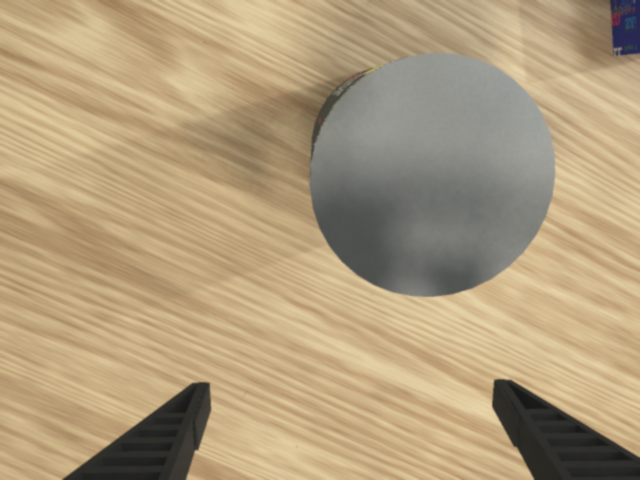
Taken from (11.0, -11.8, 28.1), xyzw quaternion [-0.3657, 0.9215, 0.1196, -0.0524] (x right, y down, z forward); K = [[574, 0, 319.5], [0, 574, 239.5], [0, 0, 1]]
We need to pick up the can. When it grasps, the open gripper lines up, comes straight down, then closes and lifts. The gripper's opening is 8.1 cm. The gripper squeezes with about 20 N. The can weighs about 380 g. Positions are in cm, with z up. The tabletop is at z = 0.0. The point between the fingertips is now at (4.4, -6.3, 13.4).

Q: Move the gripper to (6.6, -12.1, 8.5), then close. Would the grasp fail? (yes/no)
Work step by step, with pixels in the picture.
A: Open fingertips: (298, 172) and (533, 170)
Their height above the table: 8.5 cm
Way in: clear.
The fingers overlap it by 2.5 cm from their tips.
Width at the pads: 7.3 cm
Once gripped, the pads press on it head-on.
Weight: about 380 g
Center of mass: (404, 159), 0.1 cm horizontally from the middle of where it's gripped
The pads can hold that.
Answer: no

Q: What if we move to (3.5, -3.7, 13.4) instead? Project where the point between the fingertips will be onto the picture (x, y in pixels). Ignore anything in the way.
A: (313, 469)

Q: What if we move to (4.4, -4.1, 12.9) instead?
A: (301, 434)

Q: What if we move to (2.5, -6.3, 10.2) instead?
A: (385, 381)

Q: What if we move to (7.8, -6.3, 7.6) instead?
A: (276, 258)

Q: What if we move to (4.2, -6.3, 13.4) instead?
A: (355, 397)

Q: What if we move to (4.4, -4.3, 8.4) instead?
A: (307, 360)
